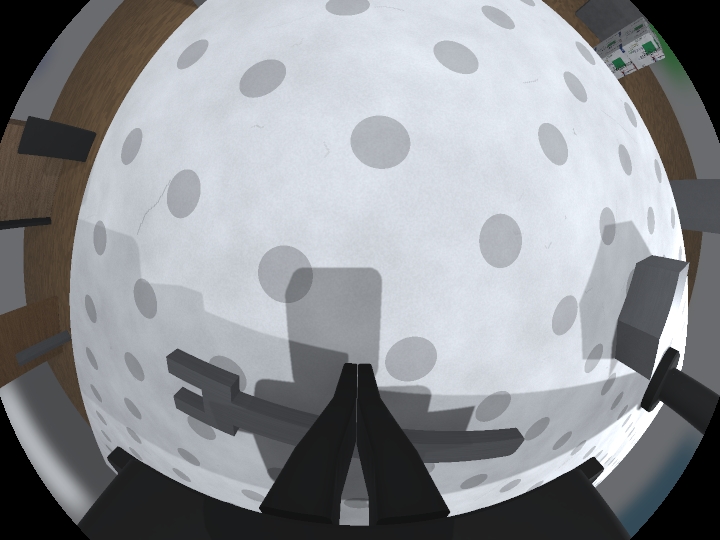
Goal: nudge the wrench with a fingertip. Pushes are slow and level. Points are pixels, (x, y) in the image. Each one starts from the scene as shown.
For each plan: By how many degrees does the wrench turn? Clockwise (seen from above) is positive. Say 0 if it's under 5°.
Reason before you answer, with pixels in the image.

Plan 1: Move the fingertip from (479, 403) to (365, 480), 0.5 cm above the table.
Center of mass: (340, 438)
Looking along the push, its line passes 3.6 cm left of the center of mass.
Pushing on the left turns it clockwise.
Answer: 35

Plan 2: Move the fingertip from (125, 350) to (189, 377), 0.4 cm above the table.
Center of mass: (340, 438)
Looking along the push, its line passes 1.9 cm left of the center of mass.
The fingertip meets that side 38° from head-on, so it slides along it, and the force ends up near the center of mass.
Answer: 0

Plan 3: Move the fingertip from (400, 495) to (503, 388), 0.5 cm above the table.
Center of mass: (340, 438)
Looking along the push, its line passes 5.7 cm right of the center of mass.
Pushing on the right turns it counterclockwise.
Answer: -29

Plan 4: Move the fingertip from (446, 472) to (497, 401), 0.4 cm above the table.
Center of mass: (340, 438)
Looking along the push, its line passes 6.7 cm right of the center of mass.
Pushing on the right turns it counterclockwise.
Answer: -25

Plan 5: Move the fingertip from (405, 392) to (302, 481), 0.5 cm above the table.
Center of mass: (340, 438)
Looking along the push, its line passes 0.6 cm left of the center of mass.
Pushing on the left turns it clockwise.
Answer: 44
